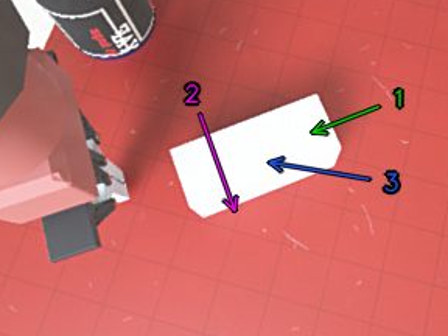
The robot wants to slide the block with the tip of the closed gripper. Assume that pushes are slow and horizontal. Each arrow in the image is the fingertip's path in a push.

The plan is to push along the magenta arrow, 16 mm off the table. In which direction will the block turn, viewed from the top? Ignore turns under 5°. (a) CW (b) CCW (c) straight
b
